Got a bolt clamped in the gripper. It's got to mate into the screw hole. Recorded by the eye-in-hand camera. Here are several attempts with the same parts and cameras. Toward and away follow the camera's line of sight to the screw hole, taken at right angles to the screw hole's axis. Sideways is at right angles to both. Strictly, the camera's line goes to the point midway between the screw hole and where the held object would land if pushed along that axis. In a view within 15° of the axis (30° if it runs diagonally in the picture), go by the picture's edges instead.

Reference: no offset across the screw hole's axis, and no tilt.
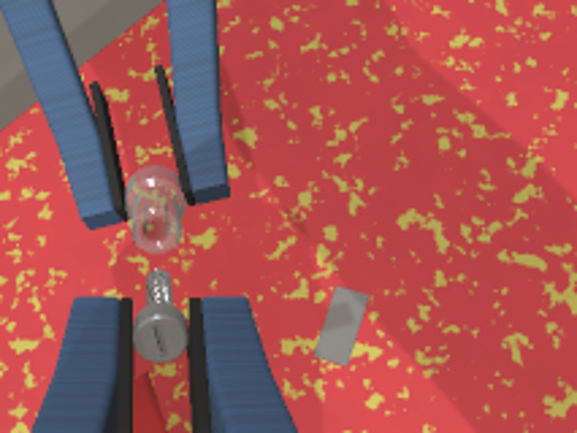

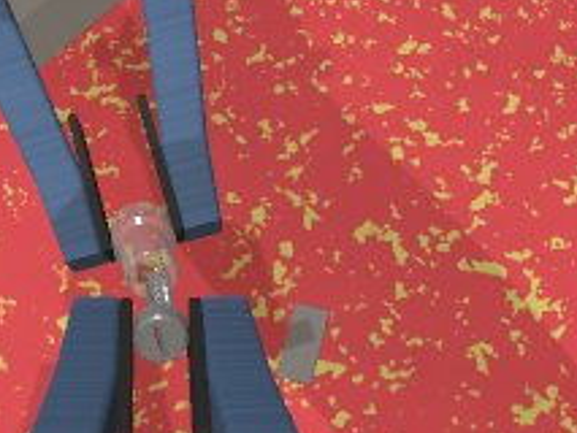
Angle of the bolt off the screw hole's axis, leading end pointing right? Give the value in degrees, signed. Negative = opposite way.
+5
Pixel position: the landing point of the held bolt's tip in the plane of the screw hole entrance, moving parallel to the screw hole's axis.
(155, 266)
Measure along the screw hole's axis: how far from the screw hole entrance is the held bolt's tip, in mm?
6 mm

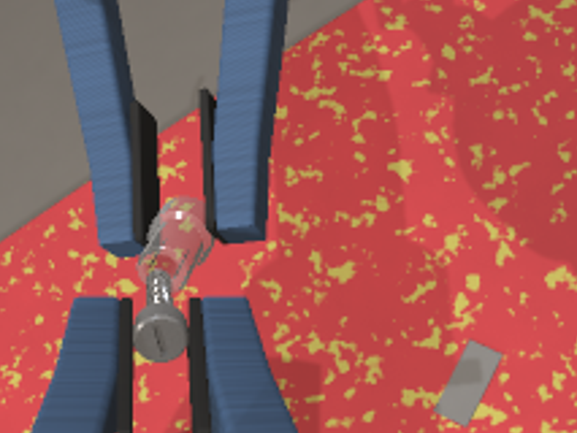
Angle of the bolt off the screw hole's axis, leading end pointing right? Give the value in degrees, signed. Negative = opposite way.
-14
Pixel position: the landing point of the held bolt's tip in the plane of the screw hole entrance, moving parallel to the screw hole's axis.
(163, 271)
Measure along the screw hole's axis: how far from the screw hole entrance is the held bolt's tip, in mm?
4 mm

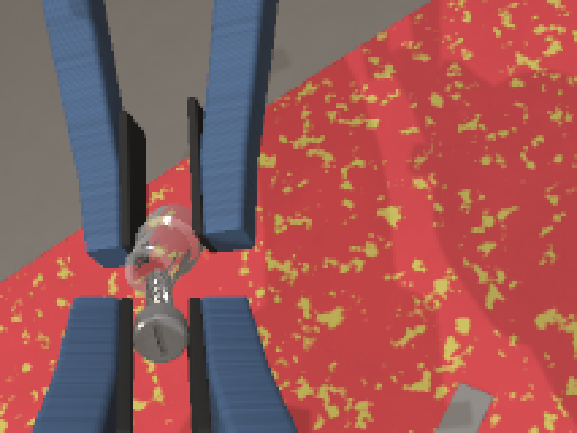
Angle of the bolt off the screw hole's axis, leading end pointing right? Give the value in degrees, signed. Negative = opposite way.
-15
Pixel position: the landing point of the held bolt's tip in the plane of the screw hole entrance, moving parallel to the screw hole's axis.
(160, 277)
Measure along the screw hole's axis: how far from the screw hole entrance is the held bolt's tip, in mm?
1 mm

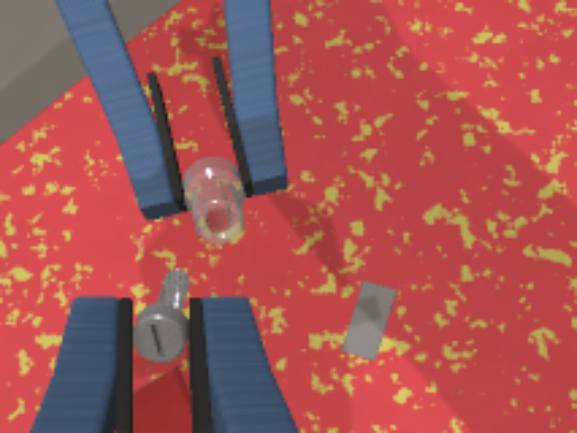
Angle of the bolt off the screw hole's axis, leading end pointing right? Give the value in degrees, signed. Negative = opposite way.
+10
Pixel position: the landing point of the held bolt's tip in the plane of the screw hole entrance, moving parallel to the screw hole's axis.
(173, 231)
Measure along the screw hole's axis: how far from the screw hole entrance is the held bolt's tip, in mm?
22 mm
